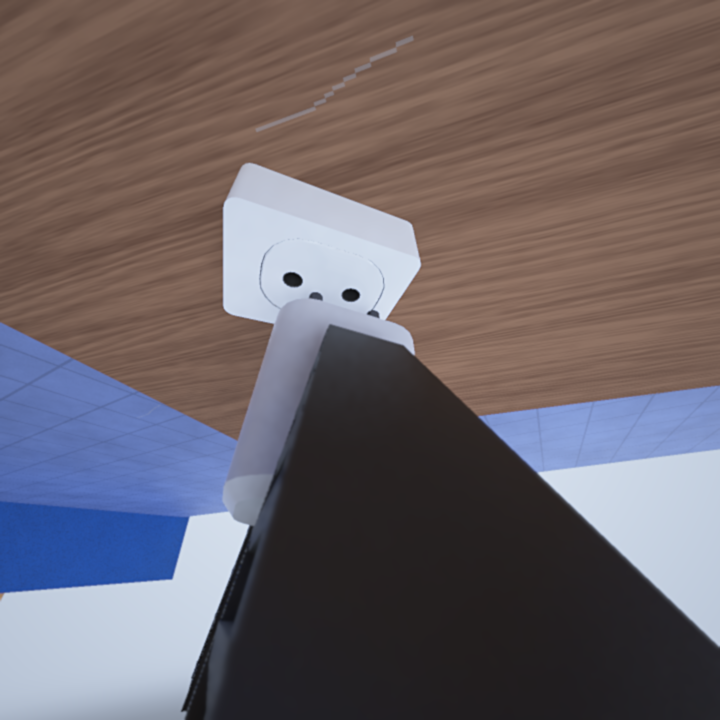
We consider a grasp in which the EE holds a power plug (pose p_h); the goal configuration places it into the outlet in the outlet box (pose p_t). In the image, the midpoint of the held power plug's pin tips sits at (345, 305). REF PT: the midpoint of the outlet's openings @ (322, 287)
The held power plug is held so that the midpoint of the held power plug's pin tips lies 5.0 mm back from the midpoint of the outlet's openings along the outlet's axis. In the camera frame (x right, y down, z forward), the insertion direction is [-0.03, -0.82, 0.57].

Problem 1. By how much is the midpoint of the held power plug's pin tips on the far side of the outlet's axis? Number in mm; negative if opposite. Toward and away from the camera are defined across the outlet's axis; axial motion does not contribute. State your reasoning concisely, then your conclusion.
Tip at (345, 305), outlet at (322, 287)
Gap along the axis ≈ 5.0 mm
Pushed straight in, it lands at (345, 294)
Its miss has a component of 5.3 px away from the camera
Scale that way ≈ 2.31 px/mm
Offset = 5.3 / 2.31 = 2.3 mm
Answer: 2.3
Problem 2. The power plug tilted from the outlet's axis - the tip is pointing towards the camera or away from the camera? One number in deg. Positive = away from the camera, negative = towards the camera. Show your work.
Tip at (345, 305)
10 mm back along its center line: (343, 327)
If it were straight, that would be at (345, 329)
The difference has a component of 2.4 px towards the camera
At about 2.17 px/mm, that's 2.4 / 2.17 = 1.1 mm
Its rear end leans asin(1.1 / 10) = 6° that way, so its tip points away from the camera
Answer: 6
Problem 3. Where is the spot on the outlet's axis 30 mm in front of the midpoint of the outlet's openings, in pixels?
(316, 367)
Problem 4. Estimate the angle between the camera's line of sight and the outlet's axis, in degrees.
43 degrees
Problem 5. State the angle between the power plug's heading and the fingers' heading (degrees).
0 degrees
